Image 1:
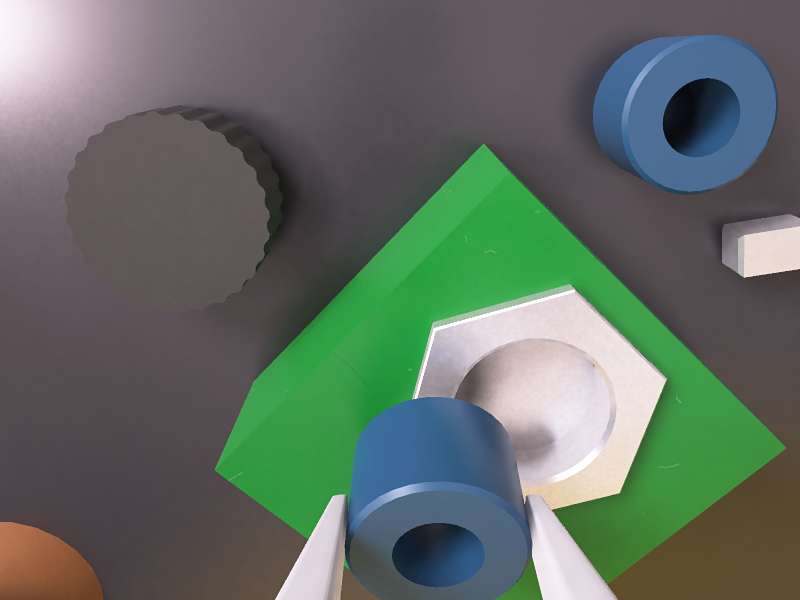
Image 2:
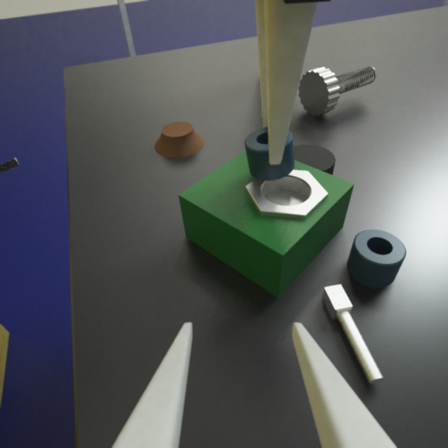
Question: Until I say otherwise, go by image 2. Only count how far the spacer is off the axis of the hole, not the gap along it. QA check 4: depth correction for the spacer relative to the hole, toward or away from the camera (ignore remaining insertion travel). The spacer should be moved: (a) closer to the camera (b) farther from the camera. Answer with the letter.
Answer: a
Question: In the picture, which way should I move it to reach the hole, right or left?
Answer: right
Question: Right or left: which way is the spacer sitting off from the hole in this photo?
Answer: left
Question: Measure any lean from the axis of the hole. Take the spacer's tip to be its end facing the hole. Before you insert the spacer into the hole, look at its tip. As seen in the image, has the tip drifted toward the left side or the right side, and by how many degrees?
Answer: The right side, 9 degrees
